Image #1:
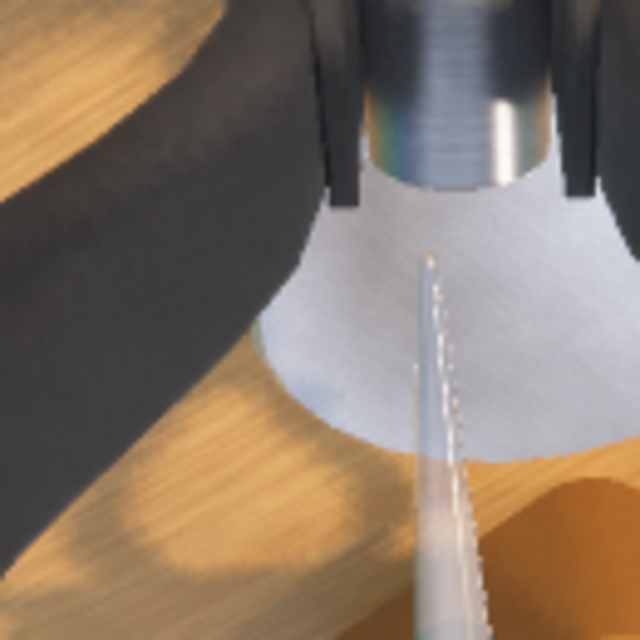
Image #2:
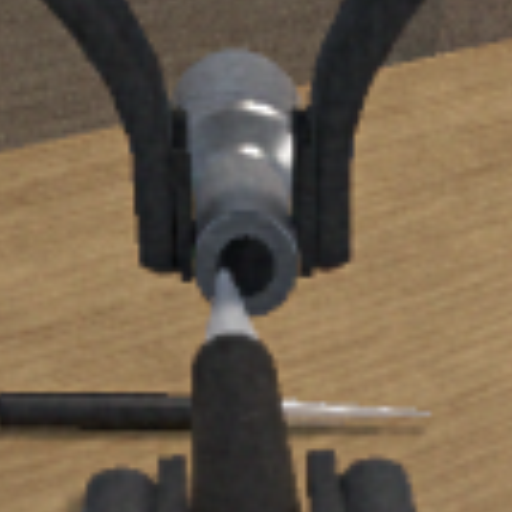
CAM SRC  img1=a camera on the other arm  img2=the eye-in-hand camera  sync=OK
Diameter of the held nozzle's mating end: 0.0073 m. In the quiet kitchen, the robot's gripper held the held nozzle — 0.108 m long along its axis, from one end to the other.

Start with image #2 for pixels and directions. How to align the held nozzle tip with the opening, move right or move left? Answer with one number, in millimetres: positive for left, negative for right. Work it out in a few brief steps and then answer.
Tip at (224, 275), opening at (246, 266)
Gap along the axis ≈ 9.3 mm
Pushed straight in, it lands at (224, 259)
Its miss has a component of 21.6 px left
Scale that way ≈ 7.45 px/mm
Offset = 21.6 / 7.45 = 2.9 mm
So: -2.9

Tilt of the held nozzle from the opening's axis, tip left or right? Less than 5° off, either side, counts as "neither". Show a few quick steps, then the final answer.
Tip at (224, 275)
50 mm back along its center line: (235, 389)
If it were straight, that would be at (226, 393)
The difference has a component of 9.1 px right
At about 10.03 px/mm, that's 9.1 / 10.03 = 0.9 mm
Its back end leans asin(0.9 / 50) = 1° that way, so its tip points left
So: neither

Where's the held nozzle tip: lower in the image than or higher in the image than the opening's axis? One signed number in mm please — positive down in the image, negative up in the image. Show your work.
Tip at (224, 275), opening at (246, 266)
Gap along the axis ≈ 9.3 mm
Pushed straight in, it lands at (224, 259)
Its miss has a component of 7.4 px up in the image
Scale that way ≈ 7.6 px/mm
Offset = 7.4 / 7.6 = 1.0 mm
So: -1.0
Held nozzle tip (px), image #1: (427, 255)
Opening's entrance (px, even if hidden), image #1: (459, 148)
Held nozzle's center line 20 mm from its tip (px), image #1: (439, 447)
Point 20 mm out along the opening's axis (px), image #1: (465, 353)
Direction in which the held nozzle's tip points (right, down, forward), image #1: [-0.02, -0.88, -0.48]
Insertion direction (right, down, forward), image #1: [0.00, -0.87, -0.49]
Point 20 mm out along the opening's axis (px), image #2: (248, 303)
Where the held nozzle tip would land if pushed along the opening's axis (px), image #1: (422, 155)

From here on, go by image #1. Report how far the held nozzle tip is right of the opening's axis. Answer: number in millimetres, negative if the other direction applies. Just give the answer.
-2.9

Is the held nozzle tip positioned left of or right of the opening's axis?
Left
